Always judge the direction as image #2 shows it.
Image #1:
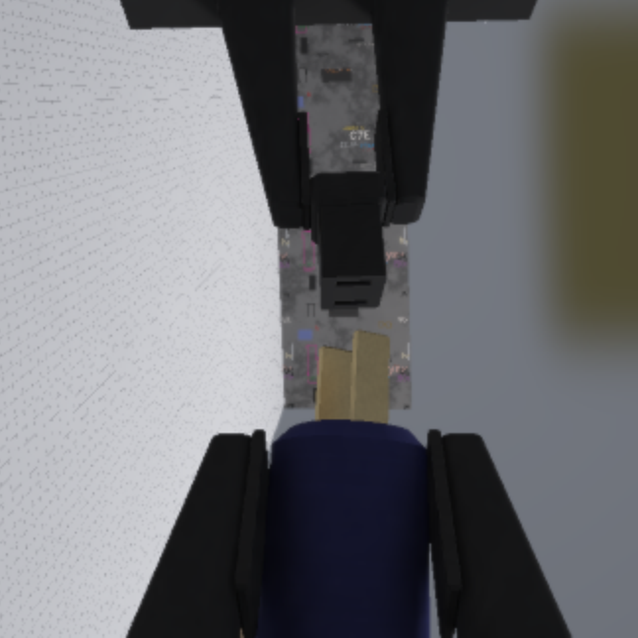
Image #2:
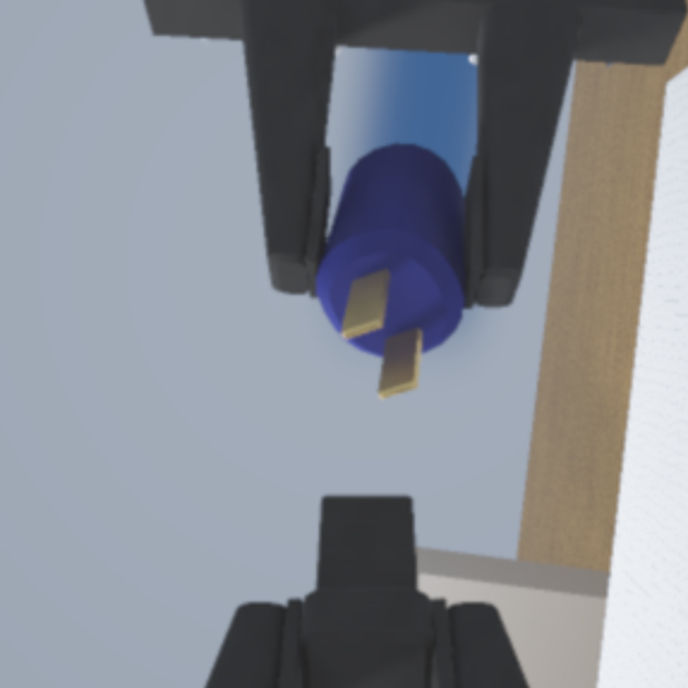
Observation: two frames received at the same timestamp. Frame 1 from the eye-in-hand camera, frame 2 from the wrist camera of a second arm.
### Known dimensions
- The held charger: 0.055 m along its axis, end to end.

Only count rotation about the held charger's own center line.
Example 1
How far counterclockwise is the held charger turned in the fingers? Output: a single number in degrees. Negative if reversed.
29
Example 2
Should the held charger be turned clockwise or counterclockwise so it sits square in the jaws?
Clockwise
